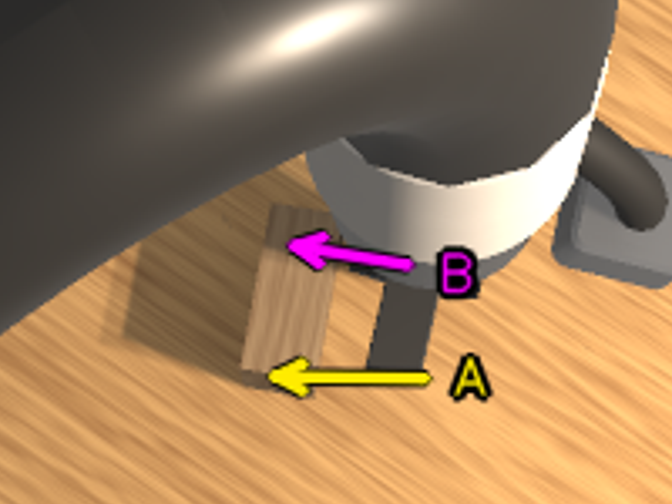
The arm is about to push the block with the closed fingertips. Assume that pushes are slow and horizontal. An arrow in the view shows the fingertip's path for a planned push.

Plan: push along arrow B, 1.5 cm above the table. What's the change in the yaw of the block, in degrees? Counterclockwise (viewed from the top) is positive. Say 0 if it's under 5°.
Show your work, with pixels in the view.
The push goes from (407, 265) to (295, 246).
In the view, it goes mostly left.
The center of mass is at (292, 301).
The push's line passes above the center of mass.
Pushing left, above the center of mass, turns it counterclockwise.
Answer: 37
